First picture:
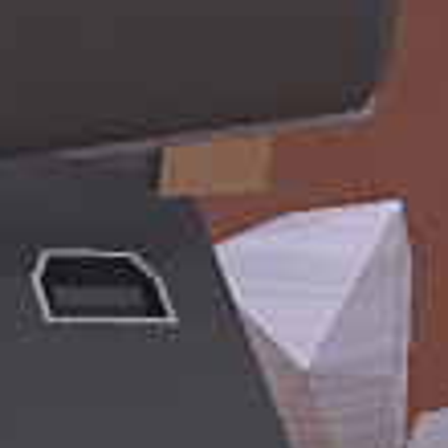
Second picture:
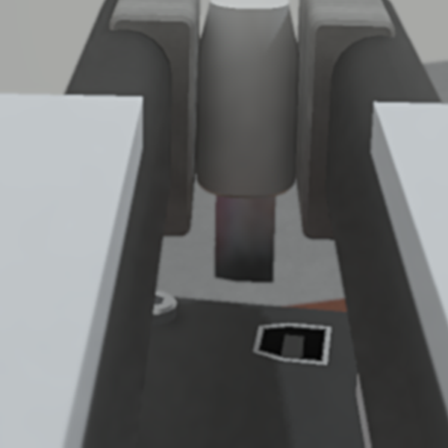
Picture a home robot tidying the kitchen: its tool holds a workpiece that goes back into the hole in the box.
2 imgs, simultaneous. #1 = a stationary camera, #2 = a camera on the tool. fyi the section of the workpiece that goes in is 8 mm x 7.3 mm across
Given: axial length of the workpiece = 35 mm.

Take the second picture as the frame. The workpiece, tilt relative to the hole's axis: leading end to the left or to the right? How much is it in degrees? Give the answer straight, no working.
Right, 1 deg

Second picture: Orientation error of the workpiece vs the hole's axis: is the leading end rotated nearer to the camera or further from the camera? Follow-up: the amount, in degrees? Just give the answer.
Further, 1 deg

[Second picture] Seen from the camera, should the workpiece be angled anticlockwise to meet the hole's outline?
No

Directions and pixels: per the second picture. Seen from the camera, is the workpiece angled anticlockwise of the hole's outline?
Yes

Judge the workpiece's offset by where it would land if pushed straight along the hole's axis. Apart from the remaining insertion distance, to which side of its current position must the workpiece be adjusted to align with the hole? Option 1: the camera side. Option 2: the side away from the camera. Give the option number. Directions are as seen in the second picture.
1

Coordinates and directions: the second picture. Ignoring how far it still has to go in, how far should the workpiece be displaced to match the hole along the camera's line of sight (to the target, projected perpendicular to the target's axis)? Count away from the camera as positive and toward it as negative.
-7.9 mm

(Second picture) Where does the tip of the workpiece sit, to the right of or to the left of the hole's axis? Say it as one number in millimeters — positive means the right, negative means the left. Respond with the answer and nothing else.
-6.4
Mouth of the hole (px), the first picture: (99, 286)
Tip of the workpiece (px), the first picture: (191, 169)
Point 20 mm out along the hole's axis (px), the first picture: (141, 46)
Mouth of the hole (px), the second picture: (292, 342)
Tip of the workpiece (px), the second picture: (243, 269)
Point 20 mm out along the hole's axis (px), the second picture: (300, 182)
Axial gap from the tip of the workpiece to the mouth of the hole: 5.4 mm
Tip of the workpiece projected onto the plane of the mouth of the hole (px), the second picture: (241, 309)
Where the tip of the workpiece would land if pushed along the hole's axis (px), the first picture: (179, 232)
